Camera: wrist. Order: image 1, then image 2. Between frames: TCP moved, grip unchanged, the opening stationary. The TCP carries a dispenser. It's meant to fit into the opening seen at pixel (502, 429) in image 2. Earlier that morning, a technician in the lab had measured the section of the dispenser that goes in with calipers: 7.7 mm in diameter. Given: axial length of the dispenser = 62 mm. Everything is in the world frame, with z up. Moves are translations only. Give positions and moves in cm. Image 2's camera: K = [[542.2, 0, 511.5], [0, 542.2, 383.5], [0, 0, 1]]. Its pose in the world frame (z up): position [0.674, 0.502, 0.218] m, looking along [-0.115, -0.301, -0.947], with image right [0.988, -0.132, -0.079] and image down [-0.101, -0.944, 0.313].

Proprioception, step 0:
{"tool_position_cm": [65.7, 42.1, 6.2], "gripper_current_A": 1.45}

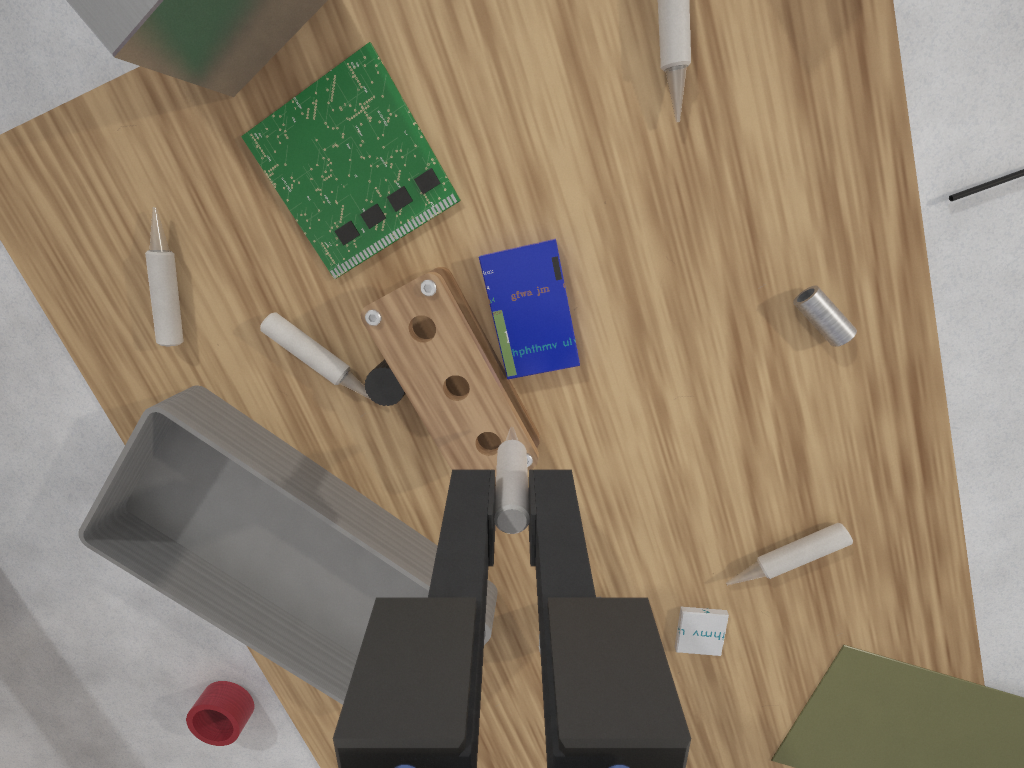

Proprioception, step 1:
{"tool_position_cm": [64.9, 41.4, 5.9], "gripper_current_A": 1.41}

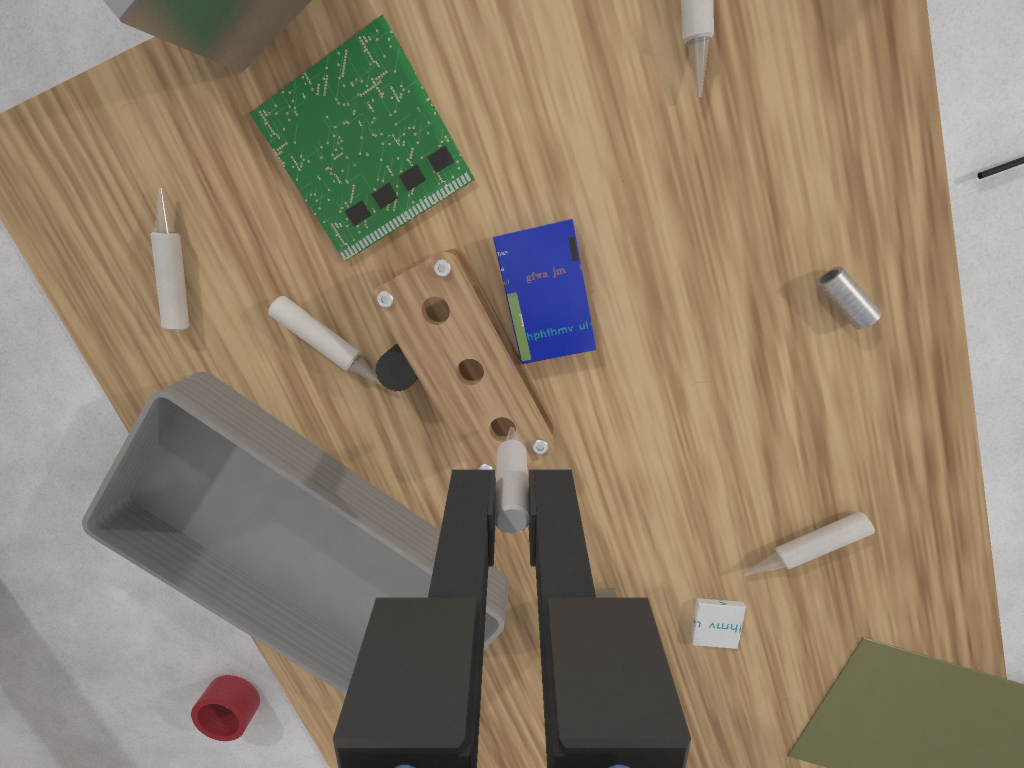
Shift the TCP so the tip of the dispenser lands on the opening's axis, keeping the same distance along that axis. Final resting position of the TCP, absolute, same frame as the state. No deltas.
[64.4, 41.0, 5.9]
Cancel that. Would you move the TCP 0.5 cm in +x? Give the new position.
[65.4, 41.4, 5.9]
